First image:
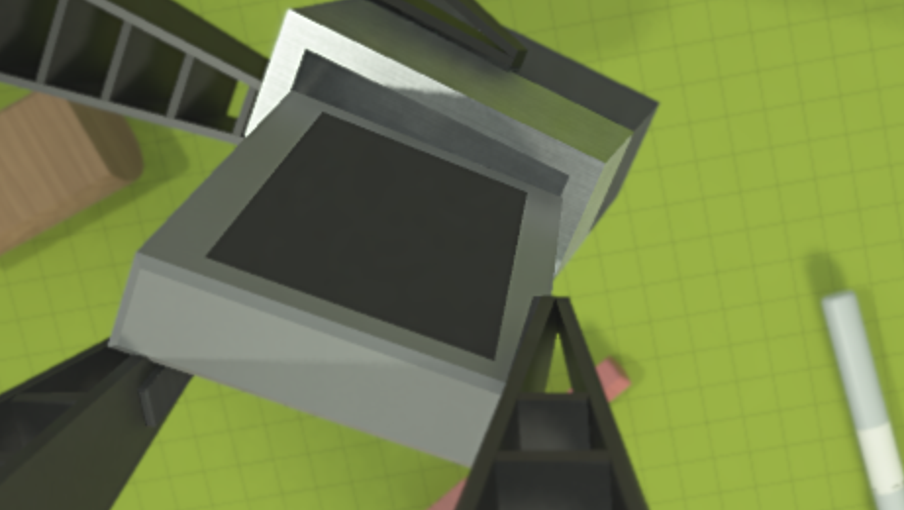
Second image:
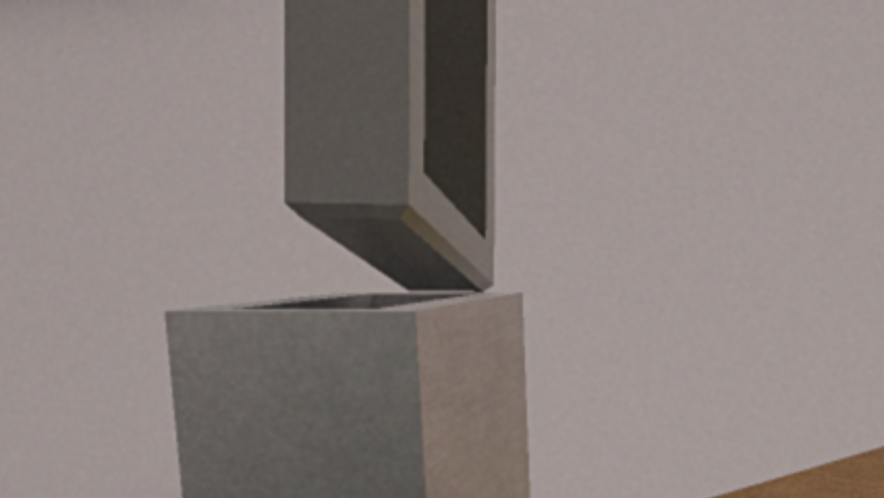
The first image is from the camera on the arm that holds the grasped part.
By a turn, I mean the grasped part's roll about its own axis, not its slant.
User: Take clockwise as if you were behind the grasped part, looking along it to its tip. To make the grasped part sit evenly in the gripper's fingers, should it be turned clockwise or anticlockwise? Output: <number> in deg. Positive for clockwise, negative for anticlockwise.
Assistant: -24.4
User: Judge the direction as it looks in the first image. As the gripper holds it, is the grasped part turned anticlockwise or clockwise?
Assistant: Clockwise
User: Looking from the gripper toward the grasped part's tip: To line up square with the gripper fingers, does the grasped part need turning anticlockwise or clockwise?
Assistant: Anticlockwise
